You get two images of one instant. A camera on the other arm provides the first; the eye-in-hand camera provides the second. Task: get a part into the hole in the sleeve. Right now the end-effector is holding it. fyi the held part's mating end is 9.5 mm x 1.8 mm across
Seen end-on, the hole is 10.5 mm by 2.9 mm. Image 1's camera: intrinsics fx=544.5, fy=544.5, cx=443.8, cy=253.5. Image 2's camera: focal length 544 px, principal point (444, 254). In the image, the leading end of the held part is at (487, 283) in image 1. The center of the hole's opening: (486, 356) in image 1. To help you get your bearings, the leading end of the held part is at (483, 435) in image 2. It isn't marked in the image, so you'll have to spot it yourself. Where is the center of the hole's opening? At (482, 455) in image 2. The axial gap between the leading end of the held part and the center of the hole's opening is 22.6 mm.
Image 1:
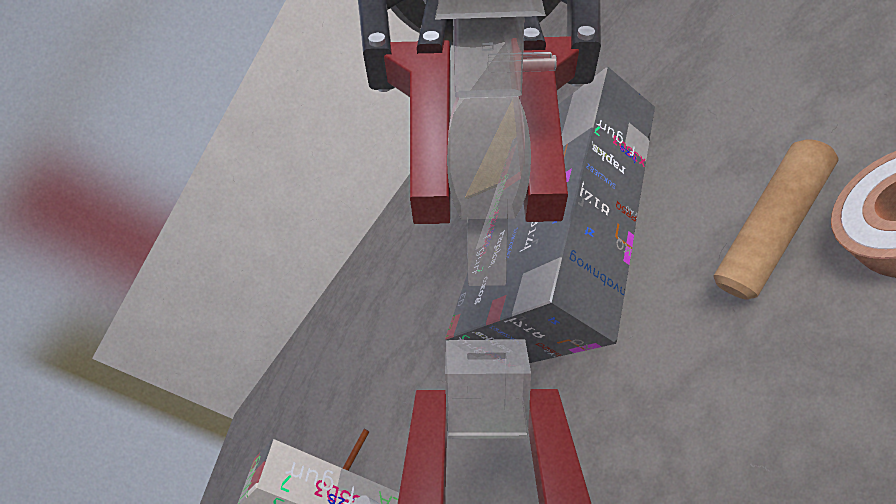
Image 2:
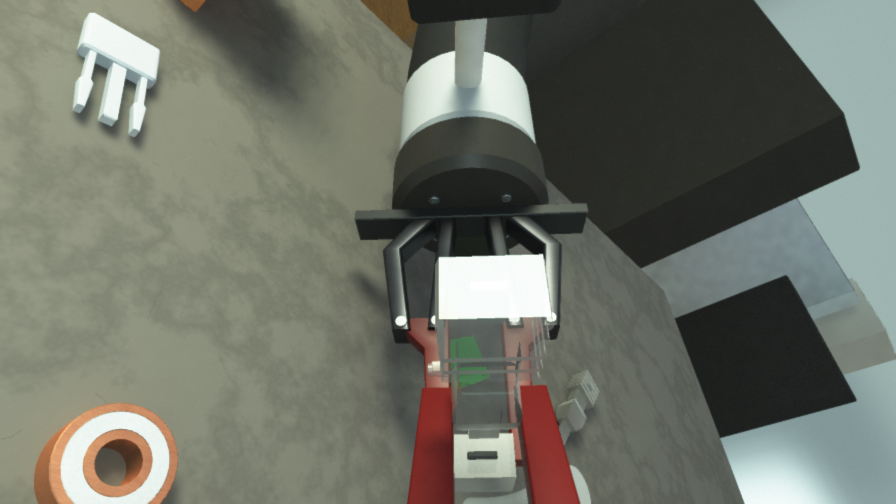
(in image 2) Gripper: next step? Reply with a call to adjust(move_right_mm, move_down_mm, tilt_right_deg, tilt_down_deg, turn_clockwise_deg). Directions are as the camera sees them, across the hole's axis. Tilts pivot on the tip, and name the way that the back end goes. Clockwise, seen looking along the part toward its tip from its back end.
adjust(0.0, 0.0, 0, 0, 0)
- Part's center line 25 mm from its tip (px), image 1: (487, 189)
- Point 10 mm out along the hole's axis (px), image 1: (486, 325)
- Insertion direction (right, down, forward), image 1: [0.03, 0.89, 0.46]
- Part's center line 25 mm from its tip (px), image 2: (485, 408)
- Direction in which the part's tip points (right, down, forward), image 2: [0.04, 0.57, 0.82]
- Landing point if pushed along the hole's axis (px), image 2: (482, 455)
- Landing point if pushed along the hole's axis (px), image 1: (486, 356)
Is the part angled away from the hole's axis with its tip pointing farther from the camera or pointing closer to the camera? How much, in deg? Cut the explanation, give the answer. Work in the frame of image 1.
0.0 degrees
